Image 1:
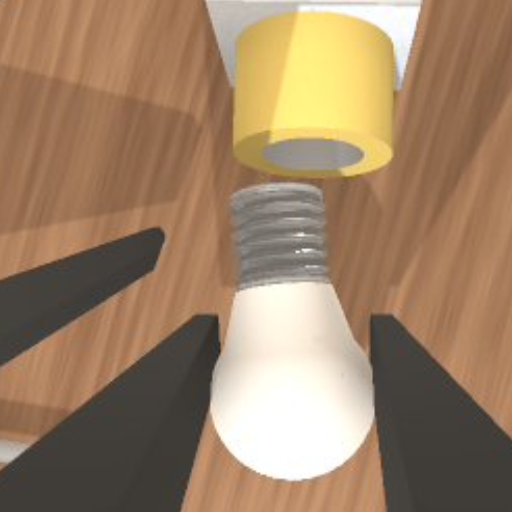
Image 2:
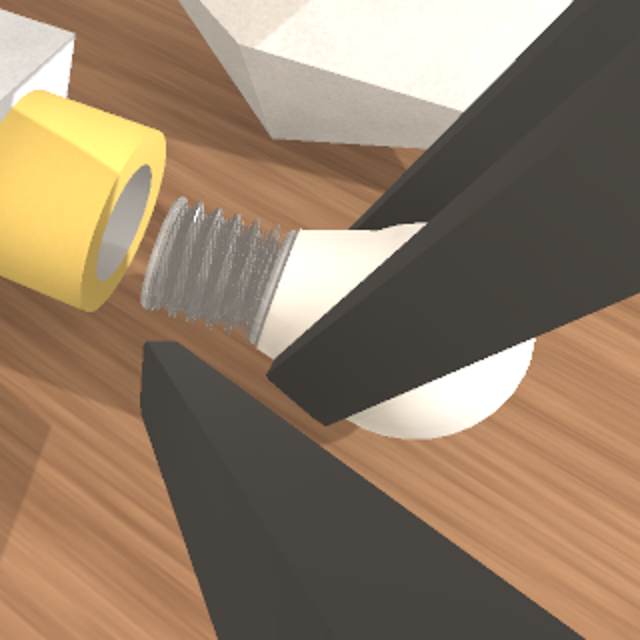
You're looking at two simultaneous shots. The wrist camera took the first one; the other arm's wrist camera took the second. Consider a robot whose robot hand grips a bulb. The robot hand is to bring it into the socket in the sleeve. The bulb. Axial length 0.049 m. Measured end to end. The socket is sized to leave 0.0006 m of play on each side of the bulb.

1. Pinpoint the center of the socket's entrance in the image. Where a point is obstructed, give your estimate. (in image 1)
(312, 155)
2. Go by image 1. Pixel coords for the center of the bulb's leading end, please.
(275, 195)
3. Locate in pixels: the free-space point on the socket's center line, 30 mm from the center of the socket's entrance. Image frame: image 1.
(310, 322)
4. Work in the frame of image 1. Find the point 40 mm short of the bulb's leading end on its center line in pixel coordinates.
(295, 423)
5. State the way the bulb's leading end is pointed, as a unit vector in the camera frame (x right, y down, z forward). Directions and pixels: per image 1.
[-0.09, -0.99, 0.06]
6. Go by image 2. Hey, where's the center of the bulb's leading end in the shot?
(160, 252)
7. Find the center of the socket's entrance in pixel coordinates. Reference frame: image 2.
(124, 223)
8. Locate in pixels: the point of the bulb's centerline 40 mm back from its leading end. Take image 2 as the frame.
(450, 343)
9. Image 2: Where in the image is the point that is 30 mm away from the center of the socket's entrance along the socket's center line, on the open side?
(319, 298)
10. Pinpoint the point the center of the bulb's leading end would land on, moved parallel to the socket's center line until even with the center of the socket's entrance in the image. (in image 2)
(109, 232)
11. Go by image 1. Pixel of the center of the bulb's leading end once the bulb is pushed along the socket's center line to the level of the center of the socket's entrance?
(276, 150)
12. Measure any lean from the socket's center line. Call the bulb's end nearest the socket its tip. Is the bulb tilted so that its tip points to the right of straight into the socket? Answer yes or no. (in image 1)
no
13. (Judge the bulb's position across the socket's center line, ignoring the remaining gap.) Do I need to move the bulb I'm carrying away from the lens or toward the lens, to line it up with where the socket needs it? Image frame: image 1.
I need to move it away from the lens.
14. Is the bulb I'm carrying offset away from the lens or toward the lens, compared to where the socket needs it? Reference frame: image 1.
It's offset toward the lens.
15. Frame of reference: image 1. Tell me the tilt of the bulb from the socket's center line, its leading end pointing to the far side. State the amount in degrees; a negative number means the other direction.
0
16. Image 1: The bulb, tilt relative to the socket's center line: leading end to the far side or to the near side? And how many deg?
0°
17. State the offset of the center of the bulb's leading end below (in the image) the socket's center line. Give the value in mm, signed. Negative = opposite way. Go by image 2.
1.9
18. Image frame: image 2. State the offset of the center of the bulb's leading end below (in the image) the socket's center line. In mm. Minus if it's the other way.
1.9
